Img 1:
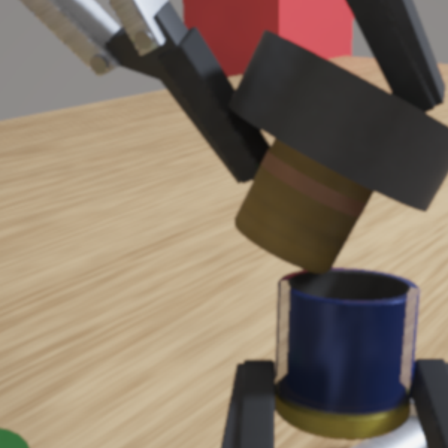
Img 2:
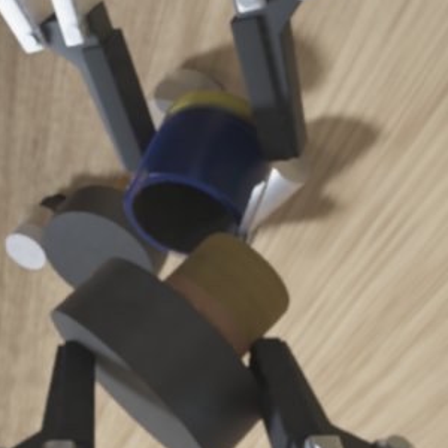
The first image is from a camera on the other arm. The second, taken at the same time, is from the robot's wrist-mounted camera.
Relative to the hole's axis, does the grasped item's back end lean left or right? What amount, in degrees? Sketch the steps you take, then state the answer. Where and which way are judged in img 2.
Leading end at (249, 272)
30 mm back along its center line: (173, 347)
If it were straight, that would be at (216, 363)
The difference has a component of 44.5 px left
At about 3.9 px/mm, that's 44.5 / 3.9 = 11.4 mm
Its back end leans asin(11.4 / 30) = 22° that way, so its leading end points right
=> 22° left
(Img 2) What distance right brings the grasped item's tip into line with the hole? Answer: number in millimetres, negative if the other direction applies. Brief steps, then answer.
Leading end at (249, 272), hole at (183, 221)
Gap along the axis ≈ 6.2 mm
Pushed straight in, it lands at (255, 255)
Its miss has a component of 79.0 px right
Scale that way ≈ 3.62 px/mm
Offset = 79.0 / 3.62 = 21.8 mm
=> -21.8
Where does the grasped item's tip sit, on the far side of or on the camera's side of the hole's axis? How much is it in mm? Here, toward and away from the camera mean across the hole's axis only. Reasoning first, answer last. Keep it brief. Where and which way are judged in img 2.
Img 2: leading end at (249, 272), hole at (183, 221)
Img 1: leading end at (281, 246), hole at (348, 283)
Let g be the gap along the axis, d the offset away from img 2's camera, and s the offset to the right in img 2
s ≈ 21.8 mm
In img 2 it looks 5.5 mm out along the axis: 0.8 g + 0.6 d - 0.04 s = 5.5
In img 1 it looks 8.9 mm out along the axis: 0.97 g + 0.23 d + 0.11 s = 8.9
Solving: g = 6.1 mm, d = 2.5 mm
=> 2.5 mm to the far side
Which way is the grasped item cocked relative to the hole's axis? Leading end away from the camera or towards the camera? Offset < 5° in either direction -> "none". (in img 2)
Towards
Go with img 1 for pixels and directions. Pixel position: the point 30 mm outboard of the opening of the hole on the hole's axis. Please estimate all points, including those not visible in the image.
(355, 164)
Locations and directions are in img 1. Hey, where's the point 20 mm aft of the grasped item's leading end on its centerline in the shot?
(316, 181)
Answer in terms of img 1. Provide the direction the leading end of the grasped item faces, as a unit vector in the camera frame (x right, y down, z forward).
[-0.46, 0.85, 0.25]
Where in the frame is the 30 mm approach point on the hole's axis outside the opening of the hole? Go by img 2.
(146, 307)
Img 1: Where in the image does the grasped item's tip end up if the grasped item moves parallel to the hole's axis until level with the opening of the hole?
(280, 269)
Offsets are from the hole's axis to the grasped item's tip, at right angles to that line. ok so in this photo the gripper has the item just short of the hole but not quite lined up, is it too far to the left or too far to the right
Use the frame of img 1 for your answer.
too far to the left
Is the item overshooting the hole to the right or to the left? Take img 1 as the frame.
left
